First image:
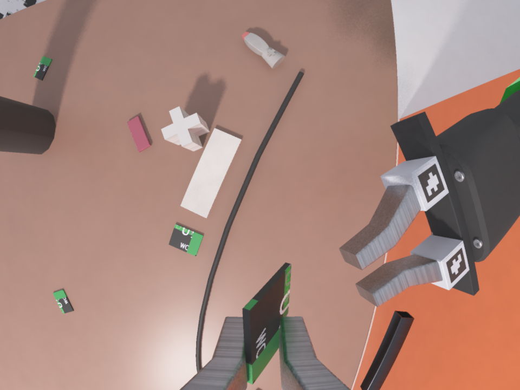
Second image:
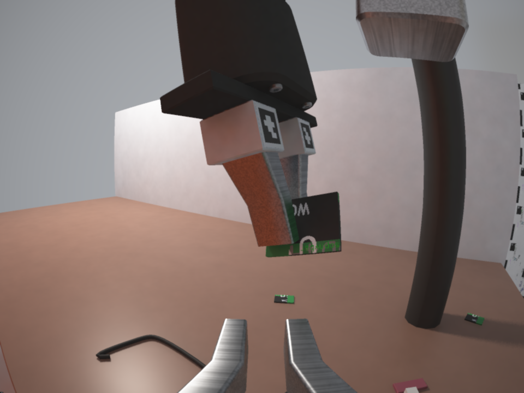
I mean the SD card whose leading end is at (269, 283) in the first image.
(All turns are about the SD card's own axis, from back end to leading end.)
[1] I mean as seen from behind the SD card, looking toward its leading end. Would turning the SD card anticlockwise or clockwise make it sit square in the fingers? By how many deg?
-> clockwise, 29°
